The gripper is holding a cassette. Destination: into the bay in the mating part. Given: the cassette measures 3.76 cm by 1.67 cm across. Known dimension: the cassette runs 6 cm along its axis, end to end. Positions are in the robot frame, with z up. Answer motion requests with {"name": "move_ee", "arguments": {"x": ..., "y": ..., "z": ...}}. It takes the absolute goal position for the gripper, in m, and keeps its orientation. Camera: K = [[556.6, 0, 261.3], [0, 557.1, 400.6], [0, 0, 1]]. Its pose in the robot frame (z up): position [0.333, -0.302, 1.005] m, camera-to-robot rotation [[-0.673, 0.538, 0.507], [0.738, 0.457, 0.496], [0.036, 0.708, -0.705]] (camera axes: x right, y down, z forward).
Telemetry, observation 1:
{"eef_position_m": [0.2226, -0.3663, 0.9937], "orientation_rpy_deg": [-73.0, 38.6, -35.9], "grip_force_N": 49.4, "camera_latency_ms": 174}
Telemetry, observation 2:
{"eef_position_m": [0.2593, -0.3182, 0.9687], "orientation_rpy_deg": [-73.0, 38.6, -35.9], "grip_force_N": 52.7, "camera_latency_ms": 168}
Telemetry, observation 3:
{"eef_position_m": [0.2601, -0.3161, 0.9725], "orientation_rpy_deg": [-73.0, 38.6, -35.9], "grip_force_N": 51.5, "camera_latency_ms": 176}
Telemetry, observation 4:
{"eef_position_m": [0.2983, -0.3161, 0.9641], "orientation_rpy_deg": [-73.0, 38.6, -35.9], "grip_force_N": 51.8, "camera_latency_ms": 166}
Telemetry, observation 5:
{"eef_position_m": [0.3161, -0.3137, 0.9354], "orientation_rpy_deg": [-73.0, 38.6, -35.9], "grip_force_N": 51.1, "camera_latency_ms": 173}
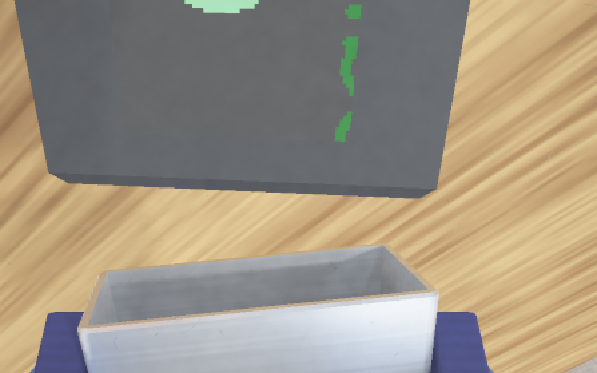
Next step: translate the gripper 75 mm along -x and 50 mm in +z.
{"name": "move_ee", "arguments": {"x": 0.2411, "y": -0.3137, "z": 0.9854}}
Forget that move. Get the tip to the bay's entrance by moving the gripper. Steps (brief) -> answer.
Now at [0.3161, -0.3137, 0.9354]
Move by [0.0096, 0.0092, 0.0002]
x: 0.3161 + 0.0096 = 0.3257
y: -0.3137 + 0.0092 = -0.3045
z: 0.9354 + 0.0002 = 0.9356
=> {"name": "move_ee", "arguments": {"x": 0.3257, "y": -0.3045, "z": 0.9356}}
